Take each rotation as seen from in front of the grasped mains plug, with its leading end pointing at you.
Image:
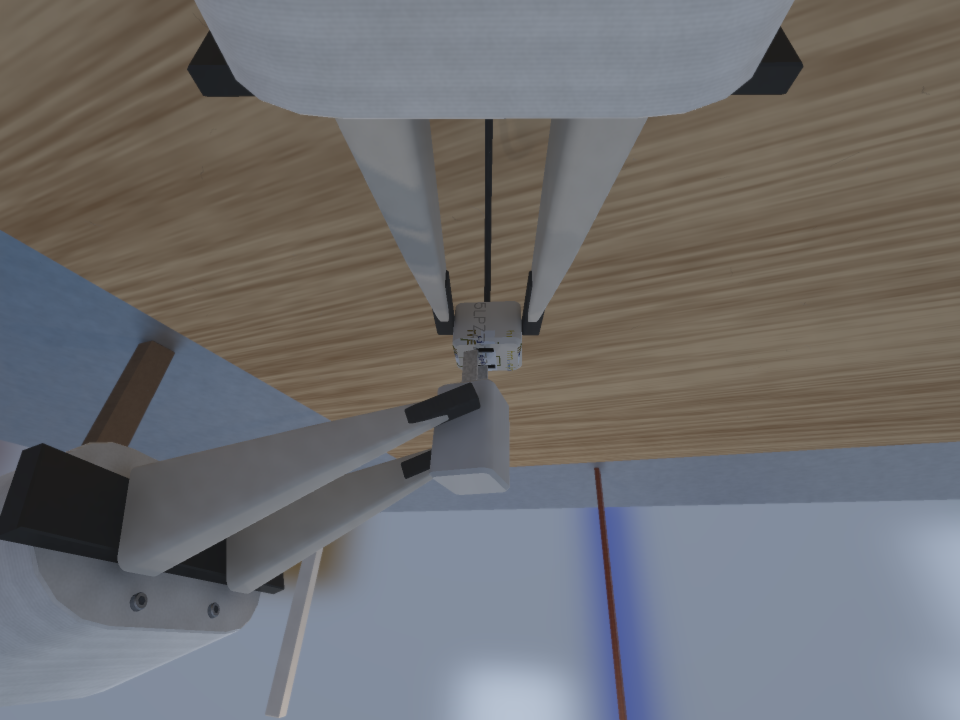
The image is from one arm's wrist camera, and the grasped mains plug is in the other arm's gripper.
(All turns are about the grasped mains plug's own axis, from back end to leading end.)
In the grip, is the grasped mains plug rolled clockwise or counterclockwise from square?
Clockwise
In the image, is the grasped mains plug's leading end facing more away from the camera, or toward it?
Away
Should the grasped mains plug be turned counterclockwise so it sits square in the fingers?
Yes
